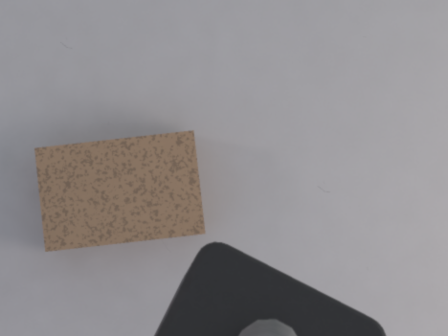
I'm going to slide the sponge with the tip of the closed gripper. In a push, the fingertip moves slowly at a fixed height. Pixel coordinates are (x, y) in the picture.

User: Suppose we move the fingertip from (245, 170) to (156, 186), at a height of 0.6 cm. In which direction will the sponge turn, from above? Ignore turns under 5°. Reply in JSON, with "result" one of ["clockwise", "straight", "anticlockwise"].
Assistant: {"result": "straight"}
